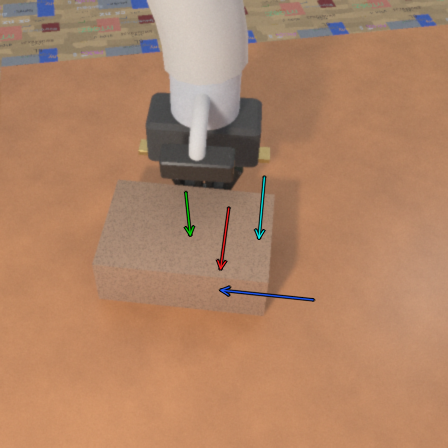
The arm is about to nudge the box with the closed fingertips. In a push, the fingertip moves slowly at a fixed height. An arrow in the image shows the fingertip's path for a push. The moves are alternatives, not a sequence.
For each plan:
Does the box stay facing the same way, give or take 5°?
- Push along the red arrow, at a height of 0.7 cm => No
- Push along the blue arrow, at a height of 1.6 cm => No
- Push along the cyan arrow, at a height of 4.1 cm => No
